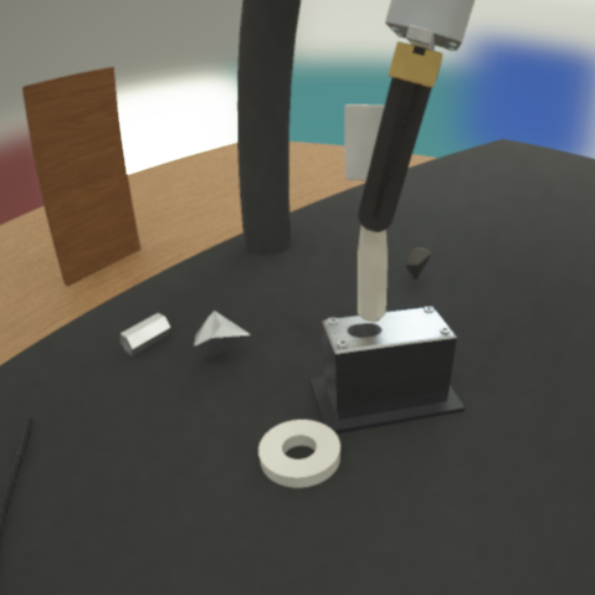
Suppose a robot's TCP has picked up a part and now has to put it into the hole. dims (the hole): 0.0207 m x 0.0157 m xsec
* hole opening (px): (364, 330)
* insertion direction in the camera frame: [-0.01, 0.77, 0.64]
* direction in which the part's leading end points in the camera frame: [-0.01, 0.79, 0.62]
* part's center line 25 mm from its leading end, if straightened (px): (372, 280)
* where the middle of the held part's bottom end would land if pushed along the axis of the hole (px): (371, 326)
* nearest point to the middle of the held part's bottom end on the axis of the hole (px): (364, 322)

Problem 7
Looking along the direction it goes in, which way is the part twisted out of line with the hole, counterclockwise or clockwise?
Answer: It's twisted 31° clockwise out of line.

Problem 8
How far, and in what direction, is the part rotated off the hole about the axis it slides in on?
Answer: 31 degrees clockwise

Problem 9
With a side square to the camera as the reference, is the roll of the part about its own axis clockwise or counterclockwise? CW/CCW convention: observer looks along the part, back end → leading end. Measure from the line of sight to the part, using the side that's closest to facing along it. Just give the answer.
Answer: clockwise

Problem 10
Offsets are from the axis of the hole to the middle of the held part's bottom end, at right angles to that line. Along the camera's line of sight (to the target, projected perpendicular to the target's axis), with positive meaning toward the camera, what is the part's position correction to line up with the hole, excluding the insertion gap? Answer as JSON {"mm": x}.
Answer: {"mm": 5}

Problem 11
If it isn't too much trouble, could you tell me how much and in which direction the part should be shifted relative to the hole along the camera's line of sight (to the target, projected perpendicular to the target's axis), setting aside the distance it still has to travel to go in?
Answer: 5 mm toward the camera

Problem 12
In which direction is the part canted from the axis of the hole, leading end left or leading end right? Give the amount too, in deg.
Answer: 0°

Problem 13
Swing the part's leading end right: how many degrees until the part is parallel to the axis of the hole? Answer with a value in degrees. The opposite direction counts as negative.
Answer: 0

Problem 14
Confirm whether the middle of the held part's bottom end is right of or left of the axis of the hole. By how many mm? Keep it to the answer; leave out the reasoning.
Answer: 4 mm right

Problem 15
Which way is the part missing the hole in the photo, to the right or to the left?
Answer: It's missing it to the right.
